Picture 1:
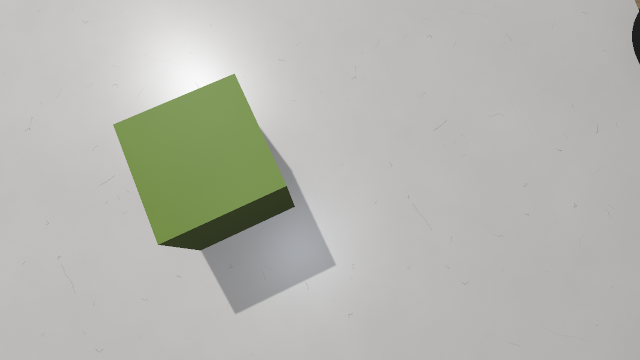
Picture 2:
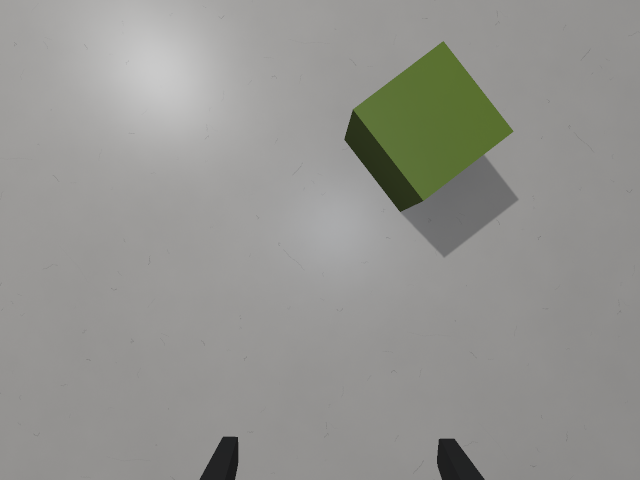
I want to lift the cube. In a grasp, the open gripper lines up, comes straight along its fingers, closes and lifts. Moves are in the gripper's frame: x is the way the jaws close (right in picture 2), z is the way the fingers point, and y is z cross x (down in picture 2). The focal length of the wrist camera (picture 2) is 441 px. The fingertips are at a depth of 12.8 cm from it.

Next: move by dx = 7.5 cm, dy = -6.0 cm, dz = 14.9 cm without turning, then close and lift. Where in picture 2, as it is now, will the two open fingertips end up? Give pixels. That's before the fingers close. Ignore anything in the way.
[405, 188] and [502, 190]

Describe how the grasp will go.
A finger hits the cube on the way in.
